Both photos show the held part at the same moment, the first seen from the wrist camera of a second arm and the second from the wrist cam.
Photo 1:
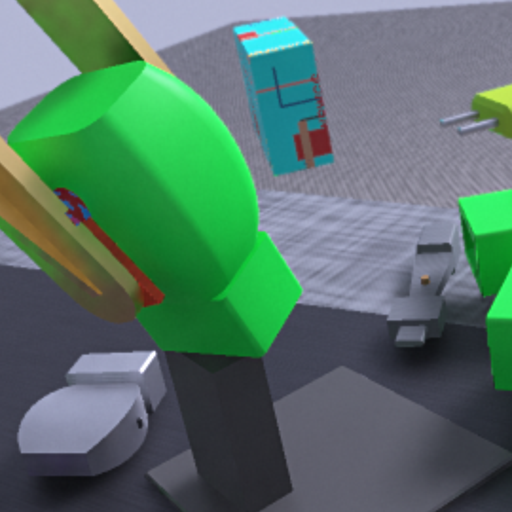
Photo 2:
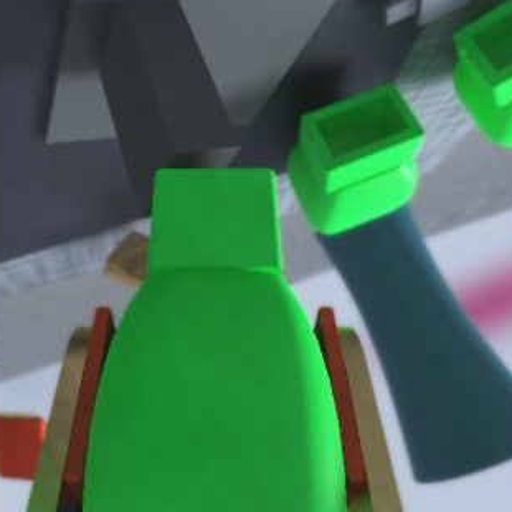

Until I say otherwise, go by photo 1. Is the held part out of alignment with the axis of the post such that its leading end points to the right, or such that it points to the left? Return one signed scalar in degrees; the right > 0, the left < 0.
18

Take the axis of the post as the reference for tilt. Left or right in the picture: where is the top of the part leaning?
Left

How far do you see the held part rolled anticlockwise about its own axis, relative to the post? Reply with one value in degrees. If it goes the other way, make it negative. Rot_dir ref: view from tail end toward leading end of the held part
20

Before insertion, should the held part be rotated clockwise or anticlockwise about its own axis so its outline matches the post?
clockwise

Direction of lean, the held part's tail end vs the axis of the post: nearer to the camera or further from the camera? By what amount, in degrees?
nearer, 9°

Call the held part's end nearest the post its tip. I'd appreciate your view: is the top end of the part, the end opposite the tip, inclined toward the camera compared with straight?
Yes

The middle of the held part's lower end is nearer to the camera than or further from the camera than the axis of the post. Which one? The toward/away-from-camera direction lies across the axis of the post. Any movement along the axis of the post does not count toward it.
nearer

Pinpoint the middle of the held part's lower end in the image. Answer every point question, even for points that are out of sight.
(230, 320)

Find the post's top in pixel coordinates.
(209, 344)

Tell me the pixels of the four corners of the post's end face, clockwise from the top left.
(161, 340), (206, 319), (260, 349), (212, 373)

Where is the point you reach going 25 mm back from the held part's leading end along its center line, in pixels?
(172, 238)

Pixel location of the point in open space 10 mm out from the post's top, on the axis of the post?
(198, 305)

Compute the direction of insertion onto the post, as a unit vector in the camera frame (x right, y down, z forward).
[0.21, 0.92, 0.35]

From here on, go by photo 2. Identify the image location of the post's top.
(187, 184)

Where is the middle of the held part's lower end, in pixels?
(214, 212)

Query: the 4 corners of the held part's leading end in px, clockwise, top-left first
(154, 167), (275, 167), (261, 247), (167, 247)

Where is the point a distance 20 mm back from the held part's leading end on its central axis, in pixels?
(214, 322)

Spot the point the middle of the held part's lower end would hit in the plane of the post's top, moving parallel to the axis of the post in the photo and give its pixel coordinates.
(206, 189)

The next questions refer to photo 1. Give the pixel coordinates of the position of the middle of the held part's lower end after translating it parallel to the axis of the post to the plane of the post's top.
(235, 339)

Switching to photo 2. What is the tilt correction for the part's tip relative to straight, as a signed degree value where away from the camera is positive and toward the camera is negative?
-9°

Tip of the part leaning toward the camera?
No
